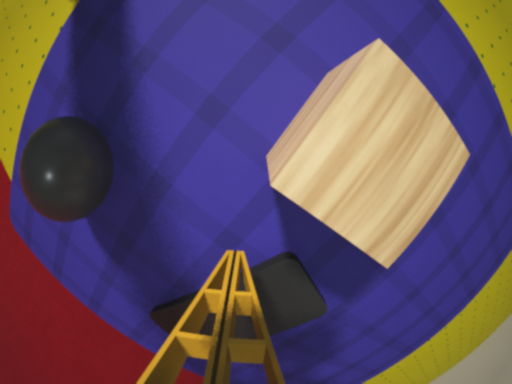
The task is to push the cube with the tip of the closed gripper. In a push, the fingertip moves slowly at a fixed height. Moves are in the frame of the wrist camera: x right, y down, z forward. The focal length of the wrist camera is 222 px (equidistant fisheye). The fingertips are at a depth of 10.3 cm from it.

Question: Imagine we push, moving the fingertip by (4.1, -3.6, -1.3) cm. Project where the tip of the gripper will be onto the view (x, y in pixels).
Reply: (329, 180)

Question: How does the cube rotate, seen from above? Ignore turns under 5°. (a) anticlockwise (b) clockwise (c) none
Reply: c
